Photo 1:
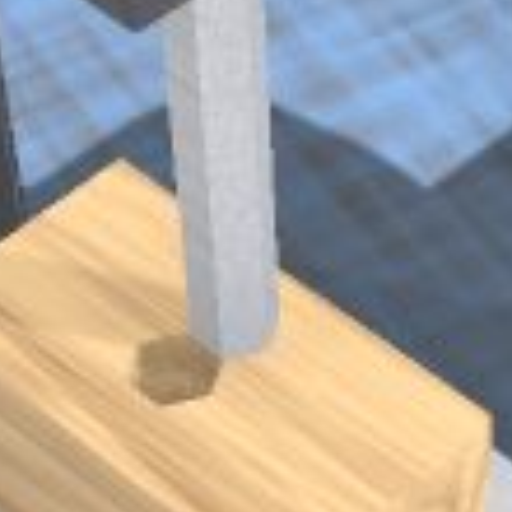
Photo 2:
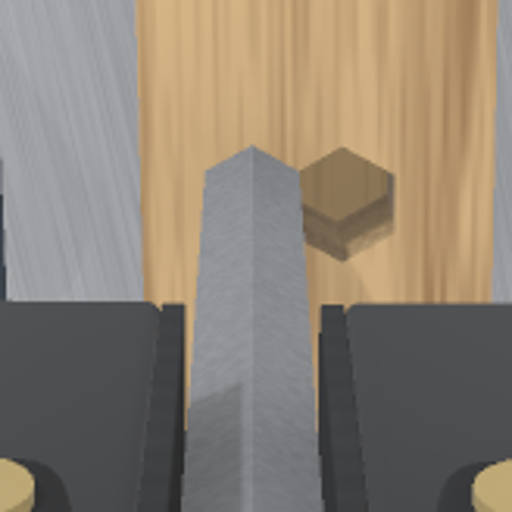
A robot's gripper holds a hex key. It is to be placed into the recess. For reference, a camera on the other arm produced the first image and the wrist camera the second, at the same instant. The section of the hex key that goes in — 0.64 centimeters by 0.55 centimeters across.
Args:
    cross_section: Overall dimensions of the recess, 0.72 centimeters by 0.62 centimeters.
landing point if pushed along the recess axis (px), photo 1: [235, 333]
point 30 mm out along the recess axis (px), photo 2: [369, 412]
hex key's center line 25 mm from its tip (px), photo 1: [214, 43]
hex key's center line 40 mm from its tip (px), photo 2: [251, 498]
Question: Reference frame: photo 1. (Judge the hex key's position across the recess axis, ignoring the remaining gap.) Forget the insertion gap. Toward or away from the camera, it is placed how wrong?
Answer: Too far away from the camera
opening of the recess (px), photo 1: [174, 369]
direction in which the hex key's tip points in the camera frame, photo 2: [0.00, -0.27, 0.96]
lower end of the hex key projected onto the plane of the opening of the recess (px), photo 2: [251, 194]
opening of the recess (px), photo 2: [342, 204]
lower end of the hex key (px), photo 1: [235, 331]
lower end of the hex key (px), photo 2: [251, 195]
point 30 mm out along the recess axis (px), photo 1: [136, 15]
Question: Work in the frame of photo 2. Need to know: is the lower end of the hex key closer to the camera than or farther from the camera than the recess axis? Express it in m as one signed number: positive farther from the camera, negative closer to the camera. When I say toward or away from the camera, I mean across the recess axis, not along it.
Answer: -0.0010
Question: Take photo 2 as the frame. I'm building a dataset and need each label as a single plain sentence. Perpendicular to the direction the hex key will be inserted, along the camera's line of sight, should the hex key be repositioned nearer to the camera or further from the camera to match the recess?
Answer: It should be repositioned further from the camera.
